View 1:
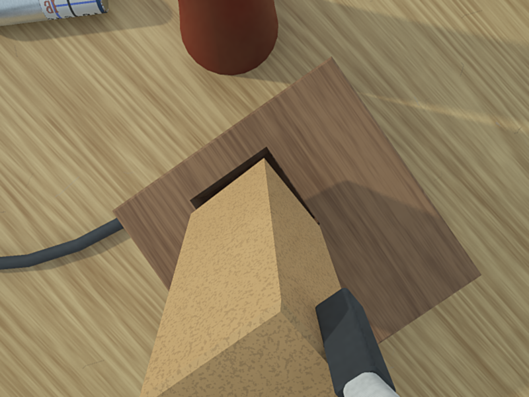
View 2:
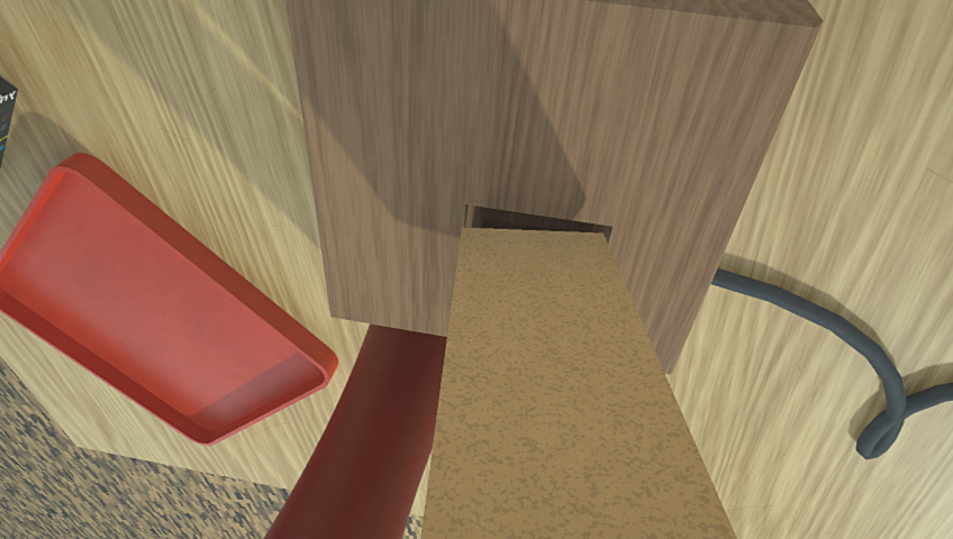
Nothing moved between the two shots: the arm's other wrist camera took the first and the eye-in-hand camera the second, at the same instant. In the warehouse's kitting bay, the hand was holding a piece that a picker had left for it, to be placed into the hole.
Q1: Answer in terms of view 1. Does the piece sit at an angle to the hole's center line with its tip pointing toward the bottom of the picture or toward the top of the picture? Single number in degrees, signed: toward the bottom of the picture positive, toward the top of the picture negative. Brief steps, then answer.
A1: Tip at [256, 219]
50 mm back along its center line: [259, 286]
If it were straight, that would be at [247, 234]
The difference has a component of 52.9 px toward the bottom of the picture
At about 3.5 px/mm, that's 52.9 / 3.5 = 15.1 mm
Its rear end leans asin(15.1 / 50) = 18° that way, so its tip points toward the top of the picture
Answer: -18

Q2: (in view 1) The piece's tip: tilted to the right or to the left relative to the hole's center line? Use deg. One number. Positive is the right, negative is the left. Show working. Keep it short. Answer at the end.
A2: Tip at [256, 219]
50 mm back along its center line: [259, 286]
If it were straight, that would be at [247, 234]
The difference has a component of 11.1 px to the right
At about 3.52 px/mm, that's 11.1 / 3.52 = 3.2 mm
Its rear end leans asin(3.2 / 50) = 4° that way, so its tip points to the left
Answer: -4

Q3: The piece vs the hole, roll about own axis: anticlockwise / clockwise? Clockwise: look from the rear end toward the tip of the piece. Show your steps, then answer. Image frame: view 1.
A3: Across its tip, its midline runs from [223, 243] to [289, 194]
Matched to the hole, that would run from [221, 241] to [291, 196]
So it's rolled about 3° anticlockwise
Answer: anticlockwise
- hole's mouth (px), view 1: [254, 212]
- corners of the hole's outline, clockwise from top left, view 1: [189, 200], [266, 146], [320, 223], [243, 276]
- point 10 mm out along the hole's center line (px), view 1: [253, 213]
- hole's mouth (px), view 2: [529, 270]
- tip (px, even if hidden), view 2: [527, 291]
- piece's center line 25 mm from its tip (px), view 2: [533, 342]
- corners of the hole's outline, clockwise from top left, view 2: [465, 204], [613, 226], [586, 328], [459, 307]
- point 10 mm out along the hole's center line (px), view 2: [525, 295]
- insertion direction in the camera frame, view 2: [0.17, -0.65, 0.74]
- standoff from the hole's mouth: 10.6 mm
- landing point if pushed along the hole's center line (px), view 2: [531, 264]
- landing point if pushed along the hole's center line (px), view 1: [257, 216]
